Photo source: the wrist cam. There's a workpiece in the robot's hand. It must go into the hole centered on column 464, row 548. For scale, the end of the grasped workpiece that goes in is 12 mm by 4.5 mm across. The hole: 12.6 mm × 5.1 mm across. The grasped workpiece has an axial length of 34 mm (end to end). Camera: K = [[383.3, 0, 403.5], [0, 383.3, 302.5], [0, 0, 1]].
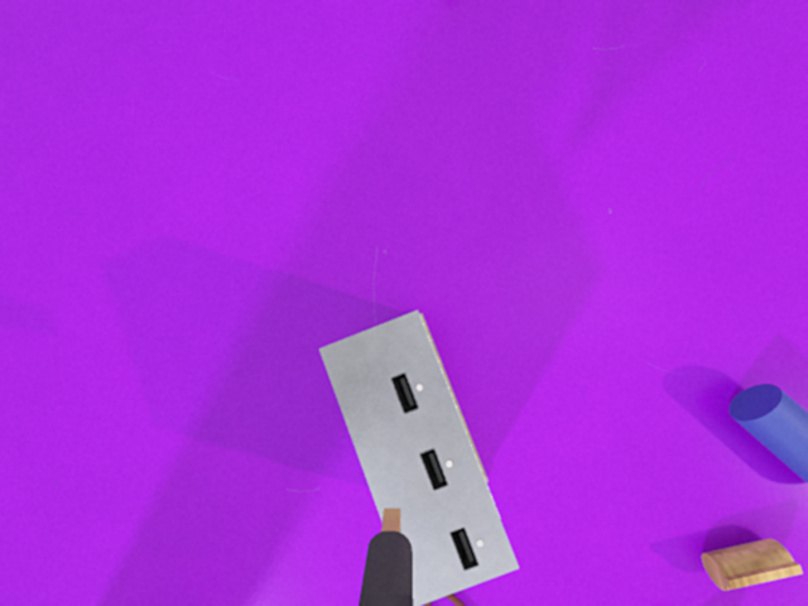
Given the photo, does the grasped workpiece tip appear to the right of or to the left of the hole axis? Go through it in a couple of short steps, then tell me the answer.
Tip at (392, 530), hole at (464, 548)
Gap along the axis ≈ 27.1 mm
Pushed straight in, it lands at (399, 488)
Its miss has a component of 62.8 px to the left
Scale that way ≈ 3.05 px/mm
Offset = 62.8 / 3.05 = 20.6 mm
=> left
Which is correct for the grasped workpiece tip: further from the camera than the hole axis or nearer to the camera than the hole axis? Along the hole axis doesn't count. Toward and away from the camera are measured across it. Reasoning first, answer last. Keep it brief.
Tip at (392, 530), hole at (464, 548)
Gap along the axis ≈ 27.1 mm
Pushed straight in, it lands at (399, 488)
Its miss has a component of 61.4 px nearer to the camera
Scale that way ≈ 3.17 px/mm
Offset = 61.4 / 3.17 = 19.4 mm
=> nearer
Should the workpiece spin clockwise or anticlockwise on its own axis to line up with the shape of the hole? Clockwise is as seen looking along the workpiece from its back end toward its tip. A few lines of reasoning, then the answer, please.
Across its tip, its midline runs from (383, 530) to (400, 530)
Matched to the hole, that would run from (384, 533) to (400, 527)
So it's rolled about 22° clockwise
=> anticlockwise
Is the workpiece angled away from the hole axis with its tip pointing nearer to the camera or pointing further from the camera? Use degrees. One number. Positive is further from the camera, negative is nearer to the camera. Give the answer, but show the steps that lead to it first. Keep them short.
If it were straight, the workpiece would be seen about 27° from end-on
It's seen about 32° from end-on
Its back end leans 32 - 27 = 5° further from the camera, so its tip points nearer to the camera
=> -5
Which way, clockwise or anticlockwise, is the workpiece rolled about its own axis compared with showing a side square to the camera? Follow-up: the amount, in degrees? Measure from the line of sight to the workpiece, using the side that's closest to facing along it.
4° anticlockwise
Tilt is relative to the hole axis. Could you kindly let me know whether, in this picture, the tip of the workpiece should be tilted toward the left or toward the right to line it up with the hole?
The tip should be tilted toward the right.
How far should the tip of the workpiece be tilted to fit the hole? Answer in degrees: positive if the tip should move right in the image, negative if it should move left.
+2°
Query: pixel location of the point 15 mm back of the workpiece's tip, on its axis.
(389, 571)
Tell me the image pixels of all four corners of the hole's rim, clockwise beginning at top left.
(449, 532), (464, 526), (479, 565), (464, 570)
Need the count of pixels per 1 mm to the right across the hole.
3.1
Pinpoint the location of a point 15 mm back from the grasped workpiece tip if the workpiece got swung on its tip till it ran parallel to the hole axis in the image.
(386, 565)
